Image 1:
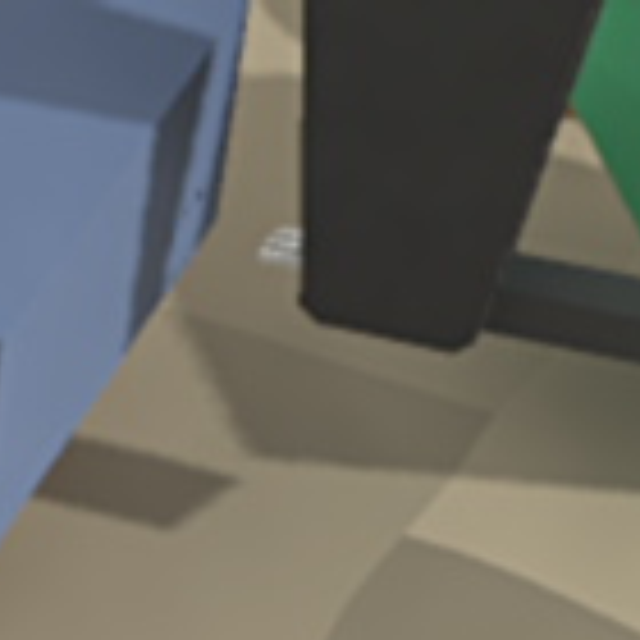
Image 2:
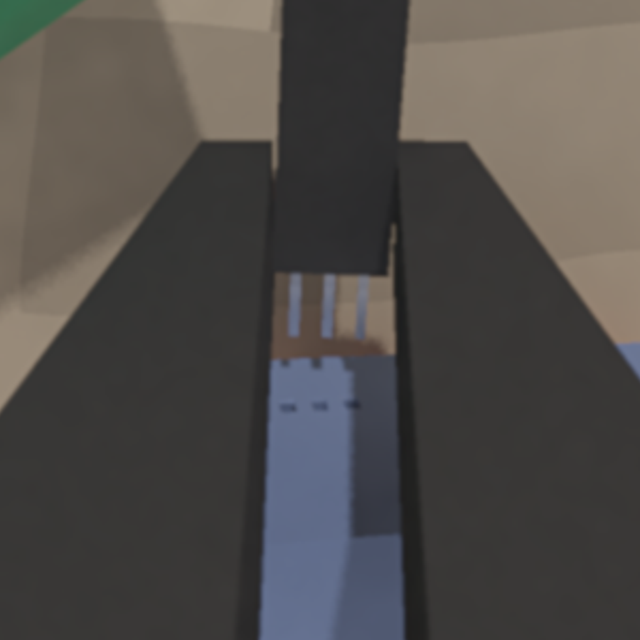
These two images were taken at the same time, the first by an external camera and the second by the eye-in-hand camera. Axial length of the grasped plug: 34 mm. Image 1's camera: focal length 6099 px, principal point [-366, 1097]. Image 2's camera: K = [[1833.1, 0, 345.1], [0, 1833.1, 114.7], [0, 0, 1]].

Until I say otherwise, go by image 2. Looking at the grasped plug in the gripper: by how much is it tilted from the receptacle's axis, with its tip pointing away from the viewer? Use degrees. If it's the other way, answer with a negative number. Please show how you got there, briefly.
Tip at [326, 334]
20 mm back along its center line: [338, 117]
If it were straight, that would be at [361, 110]
The difference has a component of 9.5 px toward the viewer
At about 6.98 px/mm, that's 9.5 / 6.98 = 1.4 mm
Its rear end leans asin(1.4 / 20) = 4° that way, so its tip points away from the viewer
So: 4

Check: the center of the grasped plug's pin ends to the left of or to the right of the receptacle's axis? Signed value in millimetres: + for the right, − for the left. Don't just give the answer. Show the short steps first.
Tip at [326, 334], receptacle at [319, 404]
Gap along the axis ≈ 6.4 mm
Pushed straight in, it lands at [316, 399]
Its miss has a component of 4.0 px to the left
Scale that way ≈ 12.77 px/mm
Offset = 4.0 / 12.77 = 0.3 mm
So: -0.3

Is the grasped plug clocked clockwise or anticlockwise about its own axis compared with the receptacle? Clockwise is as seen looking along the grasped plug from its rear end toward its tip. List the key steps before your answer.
Across its tip, its midline runs from [288, 332] to [364, 335]
Matched to the receptacle, that would run from [289, 338] to [363, 329]
So it's rolled about 14° clockwise
So: Clockwise
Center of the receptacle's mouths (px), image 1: [187, 213]
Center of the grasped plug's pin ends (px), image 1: [266, 244]
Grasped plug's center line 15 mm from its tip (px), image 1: [463, 284]
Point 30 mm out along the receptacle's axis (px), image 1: [568, 327]
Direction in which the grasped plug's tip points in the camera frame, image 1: [-0.95, -0.23, 0.22]
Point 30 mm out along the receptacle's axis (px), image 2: [372, 70]
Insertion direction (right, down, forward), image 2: [-0.13, 0.86, 0.50]
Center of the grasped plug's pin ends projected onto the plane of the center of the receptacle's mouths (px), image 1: [186, 220]
